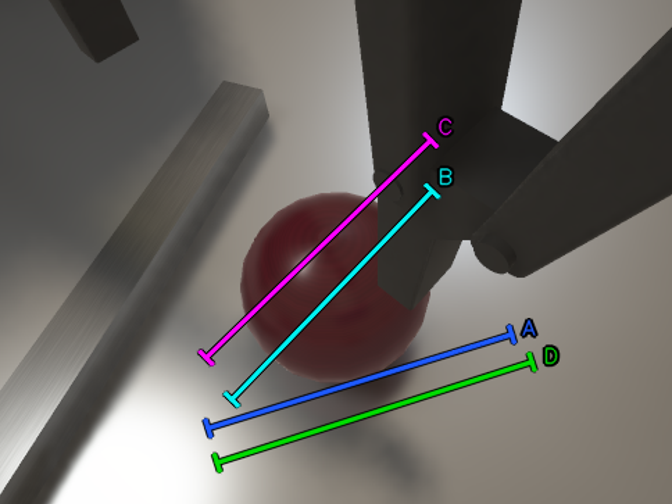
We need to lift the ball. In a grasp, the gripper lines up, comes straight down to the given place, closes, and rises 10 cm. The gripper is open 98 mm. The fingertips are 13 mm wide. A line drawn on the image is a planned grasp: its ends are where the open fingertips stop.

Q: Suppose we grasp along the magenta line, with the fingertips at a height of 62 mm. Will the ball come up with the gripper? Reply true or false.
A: false
